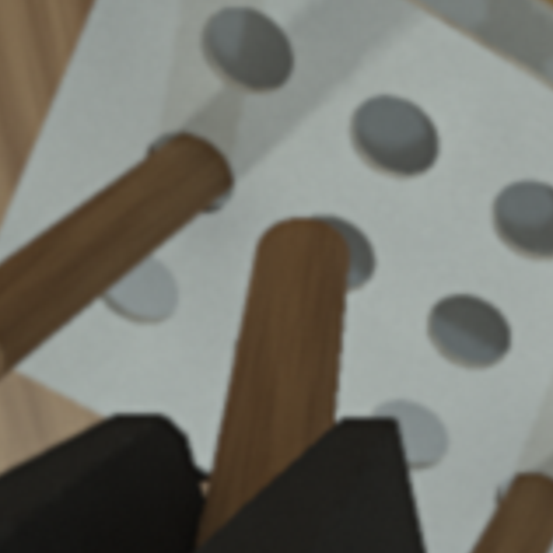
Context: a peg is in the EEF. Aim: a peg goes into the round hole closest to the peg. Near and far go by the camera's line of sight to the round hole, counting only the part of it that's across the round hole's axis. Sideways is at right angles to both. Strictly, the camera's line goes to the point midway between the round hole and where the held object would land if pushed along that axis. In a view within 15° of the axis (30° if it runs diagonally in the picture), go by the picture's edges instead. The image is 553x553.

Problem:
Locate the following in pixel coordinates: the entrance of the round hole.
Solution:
(394, 138)

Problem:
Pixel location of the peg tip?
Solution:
(302, 256)

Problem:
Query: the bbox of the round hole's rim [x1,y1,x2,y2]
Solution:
[348, 95, 439, 180]

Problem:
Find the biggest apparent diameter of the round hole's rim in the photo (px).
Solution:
96 px

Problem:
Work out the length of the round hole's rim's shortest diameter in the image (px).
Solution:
78 px

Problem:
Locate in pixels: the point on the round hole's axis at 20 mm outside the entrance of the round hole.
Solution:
(307, 220)

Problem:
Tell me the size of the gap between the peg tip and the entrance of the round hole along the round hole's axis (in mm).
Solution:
28 mm

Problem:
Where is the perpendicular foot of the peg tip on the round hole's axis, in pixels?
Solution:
(266, 259)

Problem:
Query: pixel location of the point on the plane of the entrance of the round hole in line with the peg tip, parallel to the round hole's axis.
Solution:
(425, 135)

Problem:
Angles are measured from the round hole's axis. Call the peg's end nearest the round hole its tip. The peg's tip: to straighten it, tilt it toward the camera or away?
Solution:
Toward, by 14°.

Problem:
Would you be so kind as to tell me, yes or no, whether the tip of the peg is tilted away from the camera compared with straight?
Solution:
Yes

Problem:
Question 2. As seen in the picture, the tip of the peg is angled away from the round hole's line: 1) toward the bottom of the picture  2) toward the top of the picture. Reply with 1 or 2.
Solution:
2

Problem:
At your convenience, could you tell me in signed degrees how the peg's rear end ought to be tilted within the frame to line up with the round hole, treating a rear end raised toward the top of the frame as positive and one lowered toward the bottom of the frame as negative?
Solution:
+15°

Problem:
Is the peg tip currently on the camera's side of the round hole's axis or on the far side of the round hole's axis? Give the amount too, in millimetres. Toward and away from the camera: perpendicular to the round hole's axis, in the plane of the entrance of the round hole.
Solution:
camera's side, 3 mm

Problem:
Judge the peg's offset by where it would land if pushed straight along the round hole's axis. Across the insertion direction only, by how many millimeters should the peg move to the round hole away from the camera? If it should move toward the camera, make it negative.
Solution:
+3 mm
